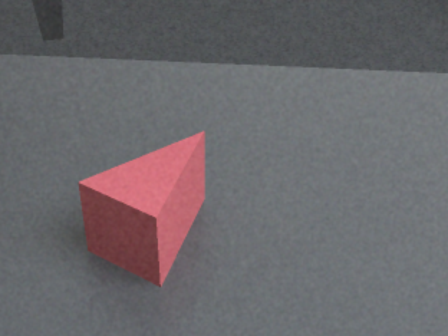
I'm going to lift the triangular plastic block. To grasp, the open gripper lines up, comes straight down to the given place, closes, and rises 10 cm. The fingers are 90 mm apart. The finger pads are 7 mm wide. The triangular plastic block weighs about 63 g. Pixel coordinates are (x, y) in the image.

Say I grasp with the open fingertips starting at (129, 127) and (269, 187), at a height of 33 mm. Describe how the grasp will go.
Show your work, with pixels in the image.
Way in: clear.
The fingers overlap it by 10 mm from their tips.
Width at the pads: 8 mm
Once gripped, the pads press on it about 20° from head-on.
Weight: about 63 g
Center of mass: (149, 210), 37 mm horizontally from the middle of where it's gripped
The pads can hold that.
Answer: It's held firmly, and lifts cleanly.
